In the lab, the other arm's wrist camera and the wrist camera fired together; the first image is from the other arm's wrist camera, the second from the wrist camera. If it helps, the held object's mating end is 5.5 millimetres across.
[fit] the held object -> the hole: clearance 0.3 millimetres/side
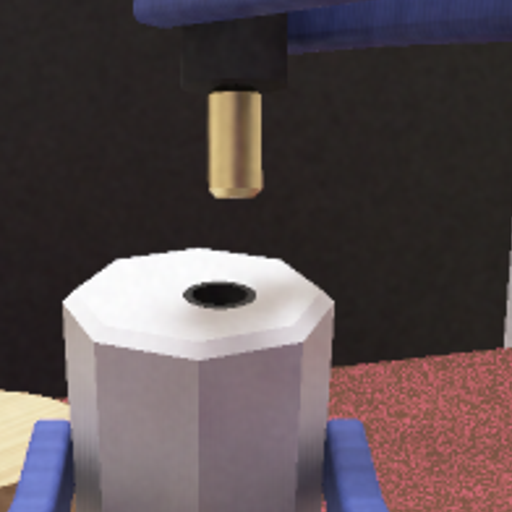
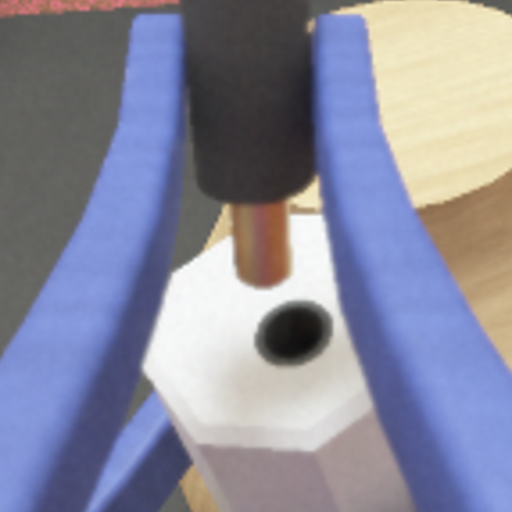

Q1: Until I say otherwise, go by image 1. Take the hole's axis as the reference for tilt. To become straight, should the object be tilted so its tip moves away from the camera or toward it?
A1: It should be tilted so its tip moves away from the camera.

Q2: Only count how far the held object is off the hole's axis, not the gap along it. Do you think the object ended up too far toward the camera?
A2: Yes

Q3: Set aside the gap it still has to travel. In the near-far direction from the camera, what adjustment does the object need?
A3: Move it farther from the camera.

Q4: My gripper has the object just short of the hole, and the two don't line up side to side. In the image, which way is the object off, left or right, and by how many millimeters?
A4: Right, 1.5 mm

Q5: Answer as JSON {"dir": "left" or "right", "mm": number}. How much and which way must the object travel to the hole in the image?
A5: {"dir": "left", "mm": 1.5}

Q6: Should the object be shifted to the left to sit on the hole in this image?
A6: Yes
